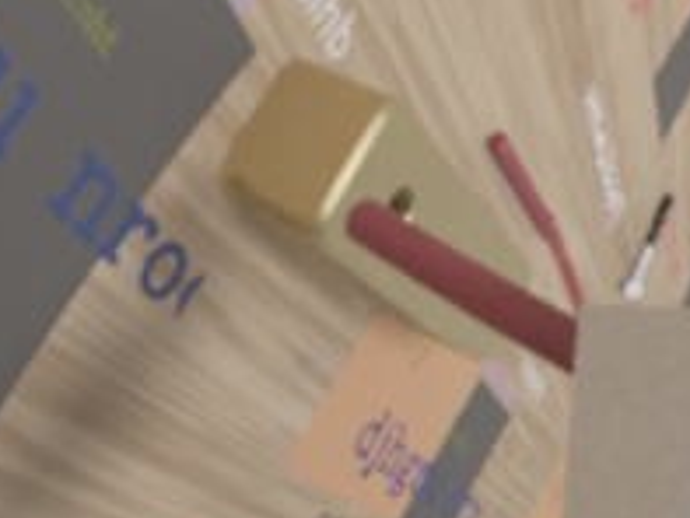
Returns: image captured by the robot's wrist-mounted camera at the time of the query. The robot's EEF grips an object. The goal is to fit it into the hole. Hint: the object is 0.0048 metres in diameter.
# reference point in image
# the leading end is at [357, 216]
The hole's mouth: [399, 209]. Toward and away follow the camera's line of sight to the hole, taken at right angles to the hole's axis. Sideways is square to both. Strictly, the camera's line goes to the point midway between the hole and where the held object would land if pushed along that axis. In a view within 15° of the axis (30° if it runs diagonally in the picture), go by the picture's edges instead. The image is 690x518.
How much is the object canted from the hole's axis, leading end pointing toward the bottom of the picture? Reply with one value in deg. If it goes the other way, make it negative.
-5
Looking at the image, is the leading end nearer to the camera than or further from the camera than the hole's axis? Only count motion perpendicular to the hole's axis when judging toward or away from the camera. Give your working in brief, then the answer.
Leading end at [357, 216], hole at [399, 209]
Gap along the axis ≈ 11.6 mm
Pushed straight in, it lands at [276, 174]
Its miss has a component of 125.0 px nearer to the camera
Scale that way ≈ 4.54 px/mm
Offset = 125.0 / 4.54 = 27.5 mm
Answer: Nearer
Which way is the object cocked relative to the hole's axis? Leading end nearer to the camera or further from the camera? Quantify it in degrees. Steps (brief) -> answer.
If it were straight, the object would be seen about 58° from end-on
It's seen about 54° from end-on
Its rear end leans 58 - 54 = 4° nearer to the camera, so its leading end points further from the camera
Answer: 4° further
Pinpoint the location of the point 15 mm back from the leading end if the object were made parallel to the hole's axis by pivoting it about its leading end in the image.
[479, 275]
